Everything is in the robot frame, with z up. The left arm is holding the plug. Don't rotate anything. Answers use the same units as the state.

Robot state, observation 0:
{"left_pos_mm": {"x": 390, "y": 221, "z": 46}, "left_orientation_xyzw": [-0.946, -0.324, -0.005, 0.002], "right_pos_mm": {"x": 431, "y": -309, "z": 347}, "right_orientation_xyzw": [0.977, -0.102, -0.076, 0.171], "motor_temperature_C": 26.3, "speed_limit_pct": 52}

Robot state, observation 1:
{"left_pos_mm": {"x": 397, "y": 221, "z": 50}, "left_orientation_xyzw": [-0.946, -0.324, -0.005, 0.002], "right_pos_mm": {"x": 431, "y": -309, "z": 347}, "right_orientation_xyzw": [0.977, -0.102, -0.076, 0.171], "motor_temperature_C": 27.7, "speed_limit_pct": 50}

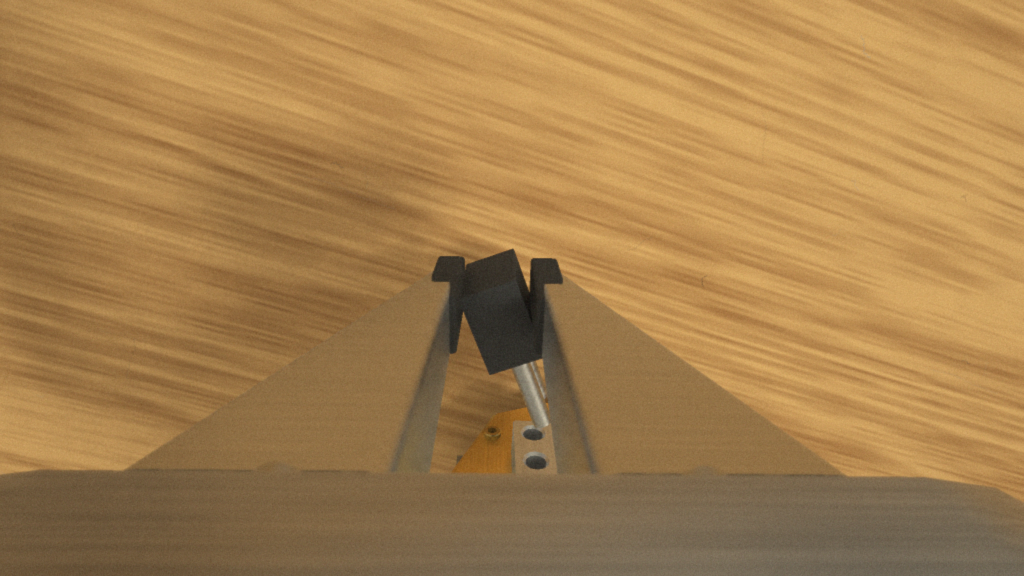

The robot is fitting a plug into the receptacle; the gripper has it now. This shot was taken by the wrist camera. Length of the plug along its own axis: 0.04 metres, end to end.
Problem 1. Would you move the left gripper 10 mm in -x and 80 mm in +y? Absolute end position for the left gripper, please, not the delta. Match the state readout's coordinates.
{"x": 387, "y": 301, "z": 50}
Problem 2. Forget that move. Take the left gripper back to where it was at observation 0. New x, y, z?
{"x": 390, "y": 221, "z": 46}
